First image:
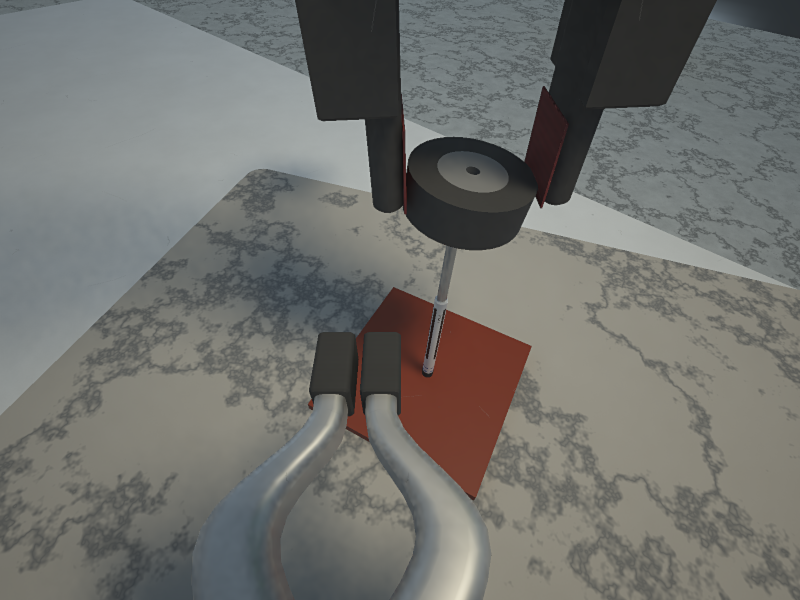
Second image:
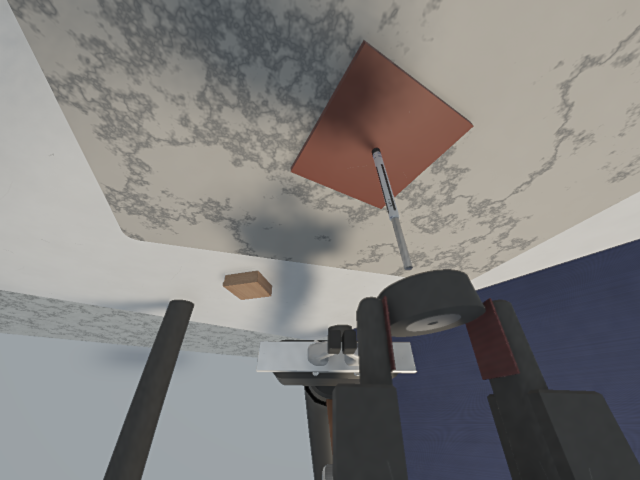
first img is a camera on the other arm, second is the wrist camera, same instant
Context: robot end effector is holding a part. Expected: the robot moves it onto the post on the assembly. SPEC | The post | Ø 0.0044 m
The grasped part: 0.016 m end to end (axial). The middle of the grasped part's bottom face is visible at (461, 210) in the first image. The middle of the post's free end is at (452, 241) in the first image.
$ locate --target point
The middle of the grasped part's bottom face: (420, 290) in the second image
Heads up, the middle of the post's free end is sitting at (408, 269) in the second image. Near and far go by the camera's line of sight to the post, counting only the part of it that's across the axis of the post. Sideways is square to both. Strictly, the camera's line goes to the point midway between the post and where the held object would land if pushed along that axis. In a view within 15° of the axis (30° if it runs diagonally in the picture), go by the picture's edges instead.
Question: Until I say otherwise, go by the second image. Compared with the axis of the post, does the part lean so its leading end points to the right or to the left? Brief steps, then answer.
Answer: Leading end at (420, 290)
10 mm back along its center line: (428, 310)
If it were straight, that would be at (426, 310)
The difference has a component of 1.8 px to the right
At about 2.34 px/mm, that's 1.8 / 2.34 = 0.8 mm
Its rear end leans asin(0.8 / 10) = 5° that way, so its leading end points to the left
=> Left
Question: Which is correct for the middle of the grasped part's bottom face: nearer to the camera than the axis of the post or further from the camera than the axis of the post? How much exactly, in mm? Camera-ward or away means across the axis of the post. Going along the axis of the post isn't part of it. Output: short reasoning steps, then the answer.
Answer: The second image: leading end at (420, 290), post at (408, 269)
The first image: leading end at (461, 210), post at (452, 241)
Let g be the gap along the axis, d the offset away from the second image's camera, and s the offset to the right in the second image
s ≈ 2.4 mm
In the second image it looks 10.6 mm out along the axis: 0.9 g + 0.43 d = 10.6
In the first image it looks 11.3 mm out along the axis: 0.75 g - 0.52 d + 0.41 s = 11.3
Solving: g = 12.6 mm, d = -1.7 mm
=> Nearer, 1.7 mm
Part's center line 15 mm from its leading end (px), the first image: (472, 173)
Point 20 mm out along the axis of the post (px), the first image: (461, 197)
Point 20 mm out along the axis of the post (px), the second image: (419, 307)
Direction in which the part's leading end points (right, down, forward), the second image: [-0.12, -0.81, 0.57]
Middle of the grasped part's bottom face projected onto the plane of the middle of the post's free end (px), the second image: (413, 266)
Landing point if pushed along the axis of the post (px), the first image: (455, 237)
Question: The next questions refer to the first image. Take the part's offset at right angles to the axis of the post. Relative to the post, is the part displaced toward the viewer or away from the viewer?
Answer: Away from the viewer
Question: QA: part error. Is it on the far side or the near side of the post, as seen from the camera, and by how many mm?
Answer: Far side, 2.8 mm
